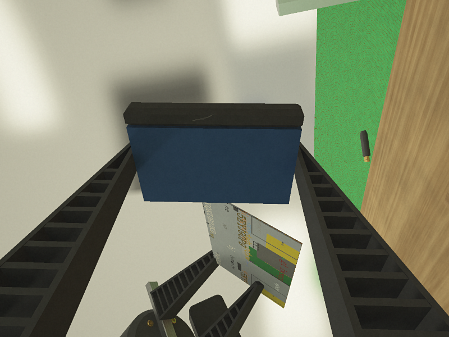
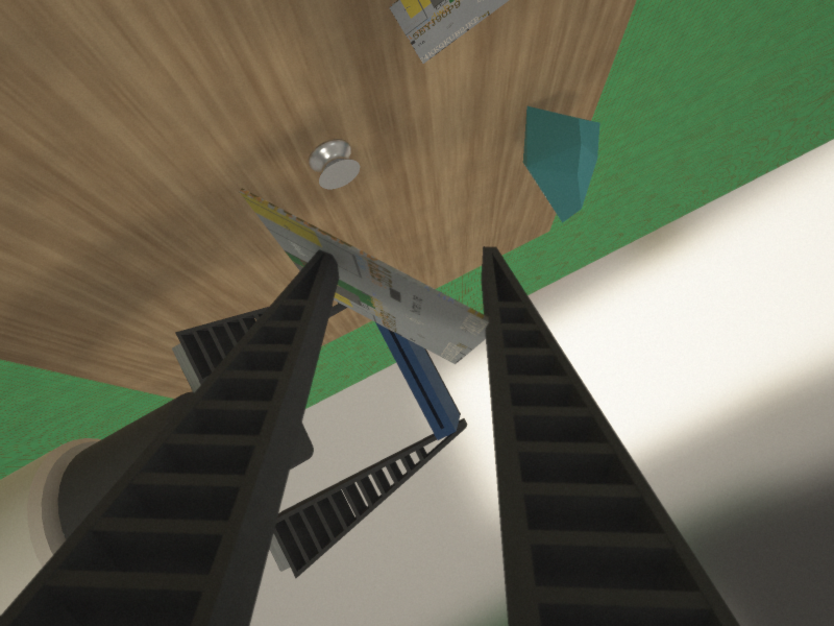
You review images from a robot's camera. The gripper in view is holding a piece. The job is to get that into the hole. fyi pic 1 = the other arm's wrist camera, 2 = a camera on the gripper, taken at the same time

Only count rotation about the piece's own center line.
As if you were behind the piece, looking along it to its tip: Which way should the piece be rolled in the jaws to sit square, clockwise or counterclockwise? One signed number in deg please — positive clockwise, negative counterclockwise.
-27

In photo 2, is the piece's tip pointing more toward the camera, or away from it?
away
